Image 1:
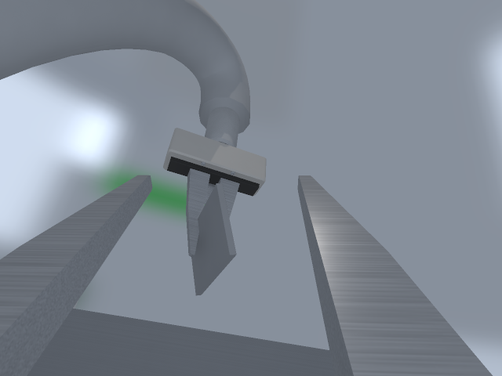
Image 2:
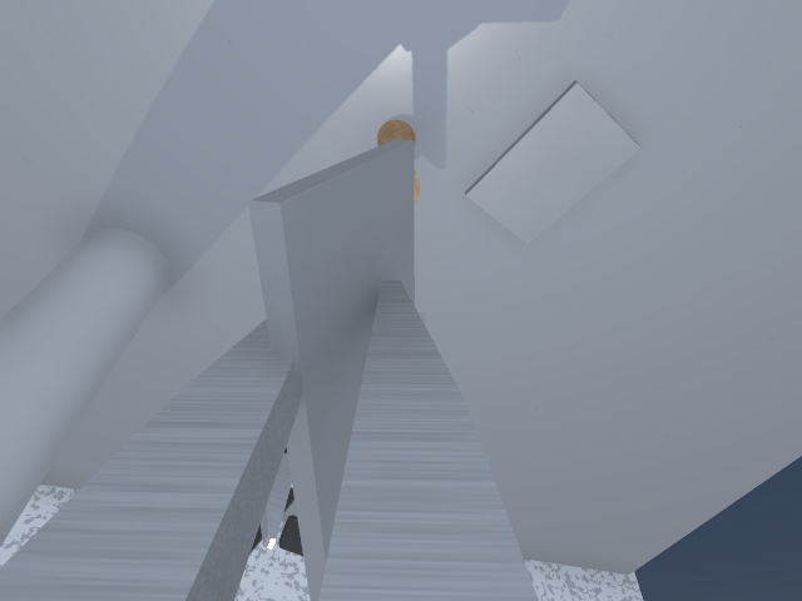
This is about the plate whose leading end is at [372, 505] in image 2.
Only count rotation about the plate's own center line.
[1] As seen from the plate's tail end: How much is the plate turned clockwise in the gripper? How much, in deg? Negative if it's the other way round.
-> 16.8
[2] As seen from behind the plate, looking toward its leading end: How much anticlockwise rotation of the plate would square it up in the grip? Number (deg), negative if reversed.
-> 16.8
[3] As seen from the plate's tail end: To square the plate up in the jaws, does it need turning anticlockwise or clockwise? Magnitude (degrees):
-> 16.8 deg anticlockwise
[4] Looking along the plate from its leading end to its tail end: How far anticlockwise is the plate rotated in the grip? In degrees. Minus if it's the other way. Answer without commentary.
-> 16.8
